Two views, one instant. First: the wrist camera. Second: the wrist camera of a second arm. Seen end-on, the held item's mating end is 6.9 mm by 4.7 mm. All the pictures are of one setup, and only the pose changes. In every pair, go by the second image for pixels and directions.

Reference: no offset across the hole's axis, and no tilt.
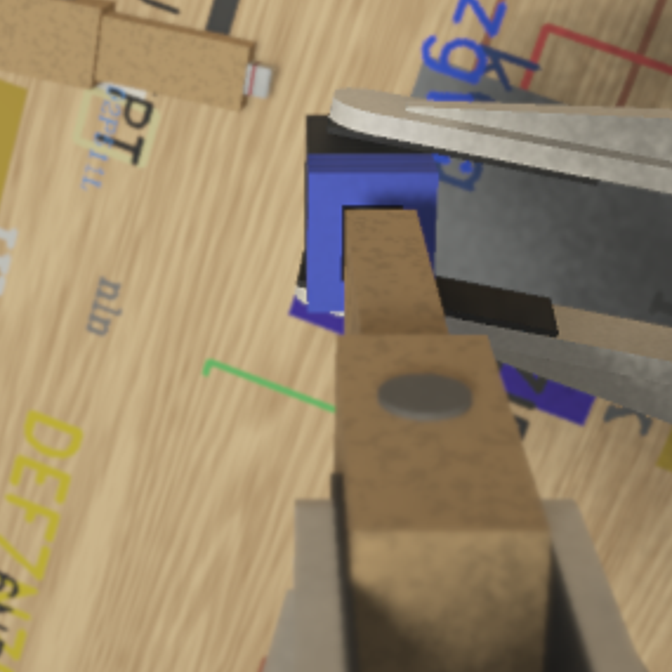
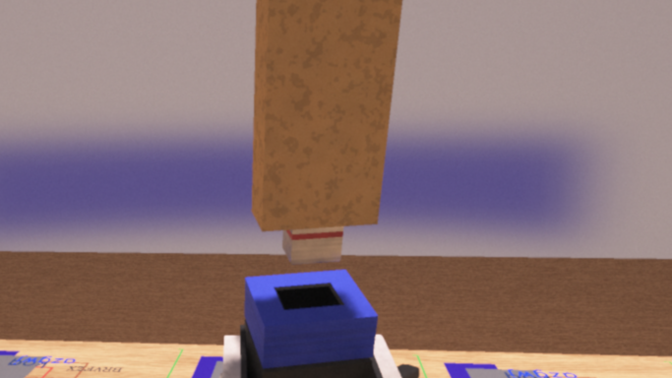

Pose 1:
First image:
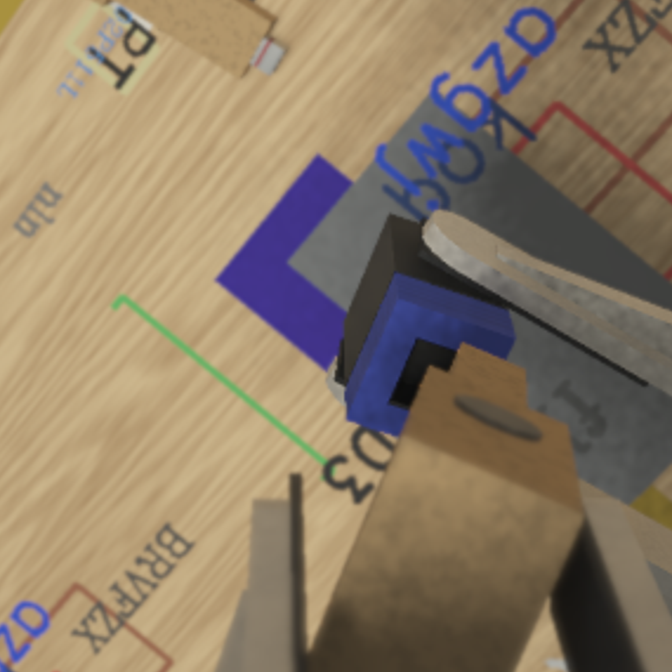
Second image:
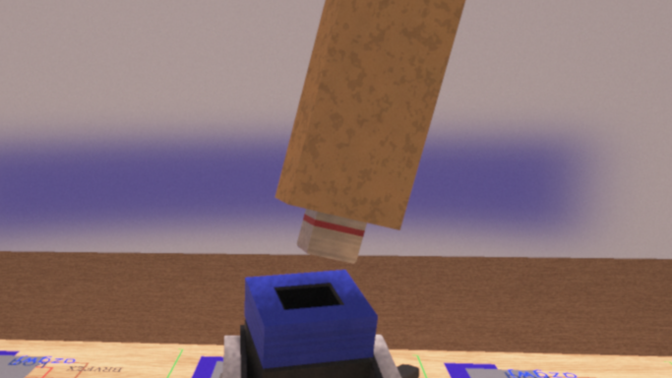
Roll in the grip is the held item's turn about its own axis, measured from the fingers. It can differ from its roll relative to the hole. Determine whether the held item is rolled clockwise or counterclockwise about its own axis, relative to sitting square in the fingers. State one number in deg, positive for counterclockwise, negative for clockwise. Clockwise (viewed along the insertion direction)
-22
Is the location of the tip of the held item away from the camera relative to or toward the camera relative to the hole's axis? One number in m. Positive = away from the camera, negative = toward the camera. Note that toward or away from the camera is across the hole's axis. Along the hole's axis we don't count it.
-0.0024
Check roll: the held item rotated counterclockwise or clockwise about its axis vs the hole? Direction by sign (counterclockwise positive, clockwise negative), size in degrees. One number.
-1
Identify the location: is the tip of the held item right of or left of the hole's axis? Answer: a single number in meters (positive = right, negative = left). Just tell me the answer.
0.0019
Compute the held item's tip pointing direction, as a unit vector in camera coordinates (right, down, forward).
[-0.24, 0.96, 0.14]
